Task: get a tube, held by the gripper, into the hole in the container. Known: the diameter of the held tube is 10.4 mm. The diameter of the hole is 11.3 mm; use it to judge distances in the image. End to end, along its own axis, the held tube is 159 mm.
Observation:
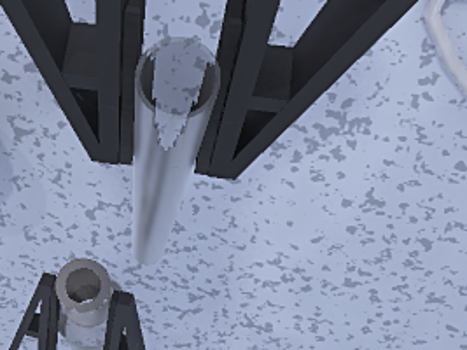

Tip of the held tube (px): (148, 248)
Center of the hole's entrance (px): (82, 285)
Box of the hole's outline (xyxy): [65, 268, 100, 303]
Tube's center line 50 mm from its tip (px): (152, 223)
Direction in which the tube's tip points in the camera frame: [0.06, 0.09, 0.99]
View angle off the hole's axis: 10°

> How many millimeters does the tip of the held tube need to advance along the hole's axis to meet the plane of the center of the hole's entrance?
Can't tell exactly from nearly end-on: probably 0 to 16 mm. A side view would help.
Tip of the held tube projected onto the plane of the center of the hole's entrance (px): (148, 249)
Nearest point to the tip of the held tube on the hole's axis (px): (82, 285)

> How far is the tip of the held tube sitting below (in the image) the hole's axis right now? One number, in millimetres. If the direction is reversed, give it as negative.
-11.3

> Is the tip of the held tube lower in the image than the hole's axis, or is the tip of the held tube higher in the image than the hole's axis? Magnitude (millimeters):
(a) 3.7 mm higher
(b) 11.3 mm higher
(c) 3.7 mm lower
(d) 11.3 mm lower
b

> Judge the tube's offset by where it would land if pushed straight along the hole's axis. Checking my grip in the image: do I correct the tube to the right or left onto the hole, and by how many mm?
Left, 20.6 mm

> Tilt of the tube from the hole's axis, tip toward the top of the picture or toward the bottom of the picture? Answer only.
Up

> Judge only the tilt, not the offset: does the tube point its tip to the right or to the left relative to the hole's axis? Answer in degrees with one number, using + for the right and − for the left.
0
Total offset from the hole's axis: 23.5 mm
